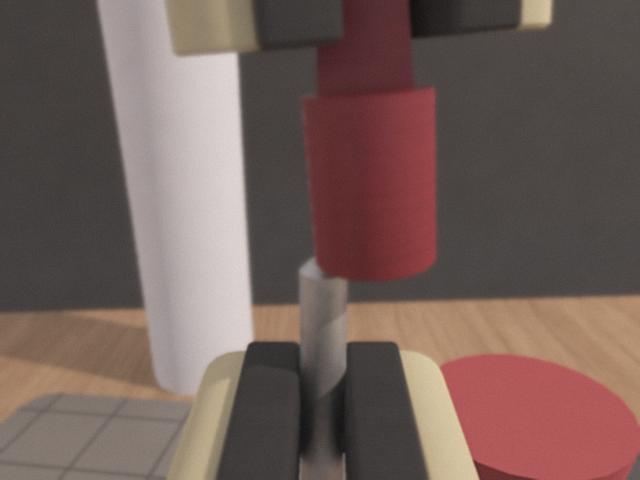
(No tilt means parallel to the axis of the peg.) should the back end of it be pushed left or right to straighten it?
right
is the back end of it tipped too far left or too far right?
left
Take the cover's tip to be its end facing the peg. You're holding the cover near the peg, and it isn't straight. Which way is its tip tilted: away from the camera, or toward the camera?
away
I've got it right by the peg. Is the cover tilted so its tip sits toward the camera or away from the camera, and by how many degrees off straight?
Tip away from the camera, 1.6°
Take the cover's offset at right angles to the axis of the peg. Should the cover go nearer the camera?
No
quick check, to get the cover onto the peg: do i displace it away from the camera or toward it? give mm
away from the camera, 1 mm
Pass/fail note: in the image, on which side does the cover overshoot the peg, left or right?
Right
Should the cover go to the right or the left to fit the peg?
It should go to the left.
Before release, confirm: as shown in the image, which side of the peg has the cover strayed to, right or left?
Right
